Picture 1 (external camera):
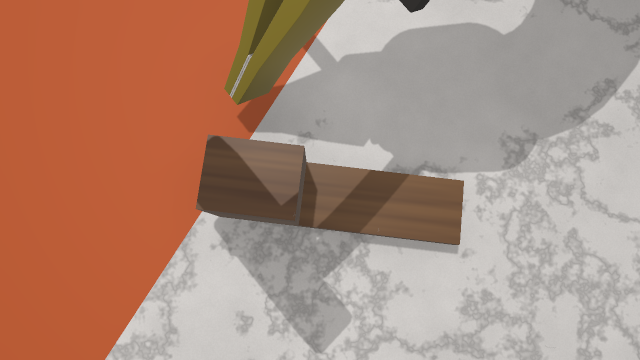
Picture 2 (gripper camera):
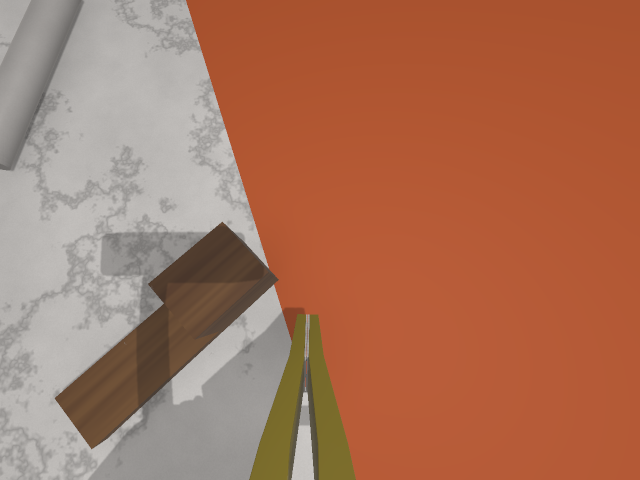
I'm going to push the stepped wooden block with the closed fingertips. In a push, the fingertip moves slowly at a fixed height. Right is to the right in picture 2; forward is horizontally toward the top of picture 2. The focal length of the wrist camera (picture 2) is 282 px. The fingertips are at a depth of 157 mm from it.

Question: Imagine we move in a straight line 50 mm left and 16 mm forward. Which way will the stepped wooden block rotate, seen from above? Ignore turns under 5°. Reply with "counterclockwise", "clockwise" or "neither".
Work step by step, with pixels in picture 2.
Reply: The push goes from (307, 331) to (217, 301).
In picture 2, it goes mostly left.
The center of mass is at (198, 307).
The push's line passes above the center of mass.
Pushing left, above the center of mass, turns it counterclockwise.
Answer: counterclockwise

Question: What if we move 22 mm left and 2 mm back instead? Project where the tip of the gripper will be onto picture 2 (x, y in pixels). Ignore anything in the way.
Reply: (267, 335)

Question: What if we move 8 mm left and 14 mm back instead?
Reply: (292, 357)
